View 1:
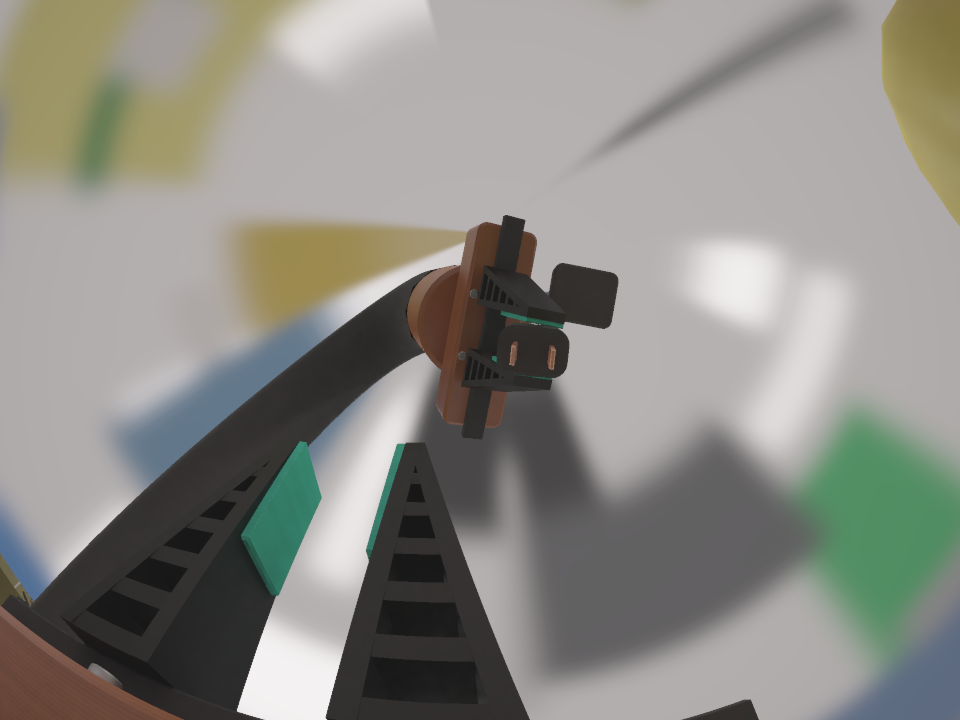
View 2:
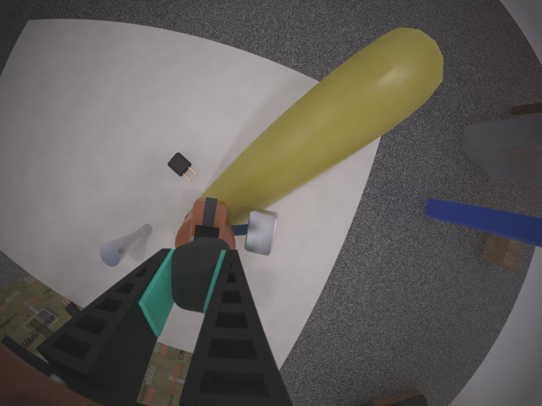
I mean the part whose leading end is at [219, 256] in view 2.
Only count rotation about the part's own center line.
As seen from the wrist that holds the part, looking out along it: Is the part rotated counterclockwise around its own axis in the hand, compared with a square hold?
no
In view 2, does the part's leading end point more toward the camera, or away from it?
away
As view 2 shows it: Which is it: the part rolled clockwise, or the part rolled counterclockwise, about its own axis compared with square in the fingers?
clockwise
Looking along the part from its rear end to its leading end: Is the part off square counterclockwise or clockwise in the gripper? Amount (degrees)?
6 deg clockwise
